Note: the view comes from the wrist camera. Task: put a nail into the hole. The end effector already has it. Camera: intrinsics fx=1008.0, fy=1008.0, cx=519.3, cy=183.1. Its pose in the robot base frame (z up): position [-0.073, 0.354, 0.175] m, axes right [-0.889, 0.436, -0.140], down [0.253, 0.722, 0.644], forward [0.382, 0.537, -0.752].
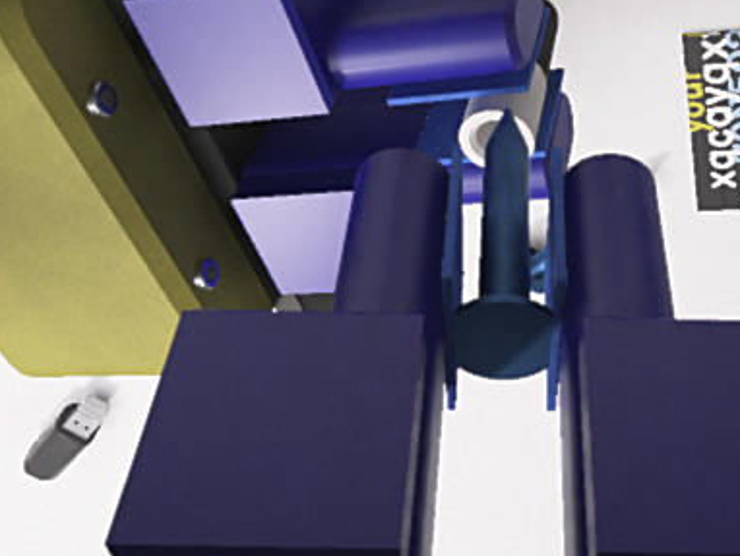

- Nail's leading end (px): [507, 110]
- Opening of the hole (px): [496, 141]
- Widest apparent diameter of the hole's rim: 45 px
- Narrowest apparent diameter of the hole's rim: 34 px
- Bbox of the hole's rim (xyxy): [474, 123, 518, 158]
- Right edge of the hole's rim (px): [518, 147]
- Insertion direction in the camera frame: [0.14, -0.65, 0.75]
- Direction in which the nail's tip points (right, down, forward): [0.00, -0.66, 0.75]
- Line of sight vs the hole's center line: 40°
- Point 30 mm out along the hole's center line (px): [455, 303]
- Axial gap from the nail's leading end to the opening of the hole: 1.6 mm
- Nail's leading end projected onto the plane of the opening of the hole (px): [509, 103]

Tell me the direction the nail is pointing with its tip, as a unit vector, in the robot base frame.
[0.11, -0.07, -0.99]

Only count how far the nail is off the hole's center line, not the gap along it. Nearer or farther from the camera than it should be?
nearer

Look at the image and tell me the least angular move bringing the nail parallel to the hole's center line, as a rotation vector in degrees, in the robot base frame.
[4, 7, 0]

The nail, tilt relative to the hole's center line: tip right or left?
Left

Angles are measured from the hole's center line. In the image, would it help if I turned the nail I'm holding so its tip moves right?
Yes

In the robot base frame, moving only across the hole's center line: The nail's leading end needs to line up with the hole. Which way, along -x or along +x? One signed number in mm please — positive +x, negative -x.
4.6
